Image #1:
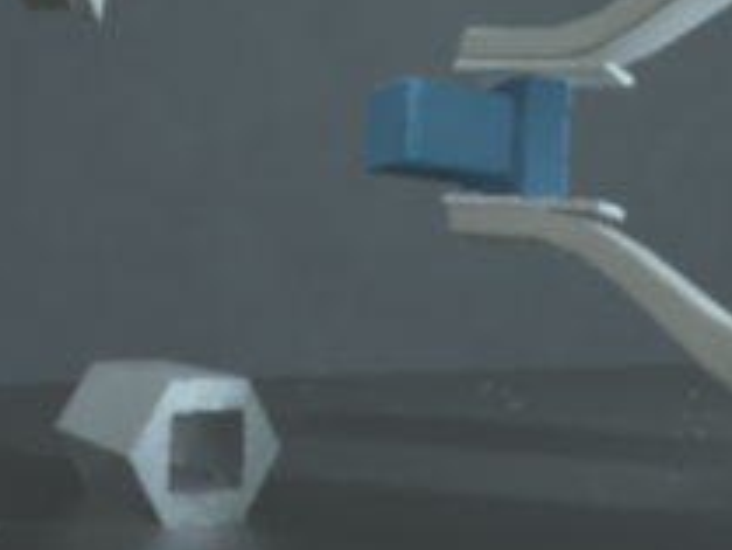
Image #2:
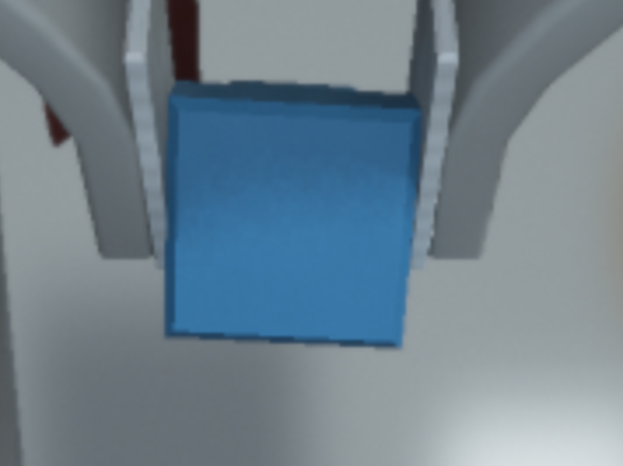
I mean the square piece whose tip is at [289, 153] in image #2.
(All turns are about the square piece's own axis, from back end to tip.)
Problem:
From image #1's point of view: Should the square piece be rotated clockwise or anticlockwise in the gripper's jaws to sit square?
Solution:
clockwise
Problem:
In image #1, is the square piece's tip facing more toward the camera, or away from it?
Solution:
toward
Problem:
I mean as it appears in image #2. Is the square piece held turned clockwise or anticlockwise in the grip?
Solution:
clockwise
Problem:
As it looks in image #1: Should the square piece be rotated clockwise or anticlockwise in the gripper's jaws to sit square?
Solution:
clockwise
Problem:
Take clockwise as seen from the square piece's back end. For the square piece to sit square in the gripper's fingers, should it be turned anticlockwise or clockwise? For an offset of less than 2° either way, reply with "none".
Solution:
anticlockwise
